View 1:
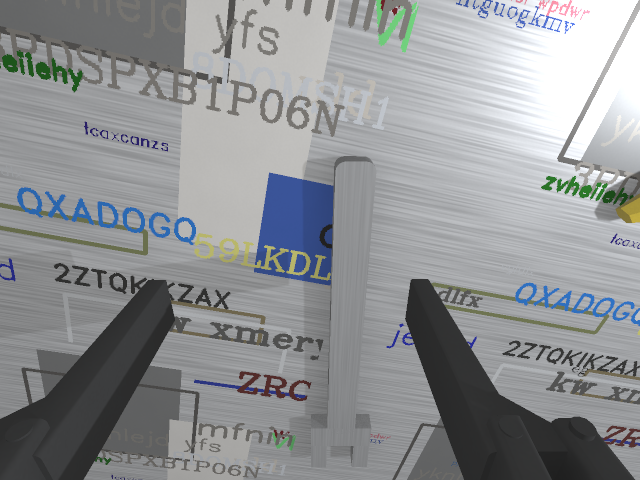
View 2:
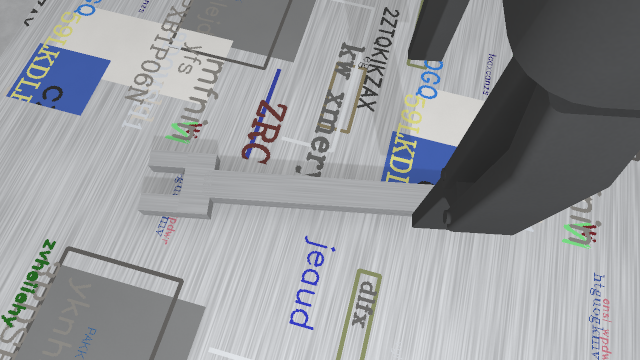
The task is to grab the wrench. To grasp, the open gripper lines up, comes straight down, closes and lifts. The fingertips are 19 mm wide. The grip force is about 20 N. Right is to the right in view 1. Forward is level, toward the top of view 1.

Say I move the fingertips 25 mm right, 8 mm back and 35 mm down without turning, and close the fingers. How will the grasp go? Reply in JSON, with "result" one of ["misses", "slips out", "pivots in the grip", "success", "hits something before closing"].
{"result": "success"}
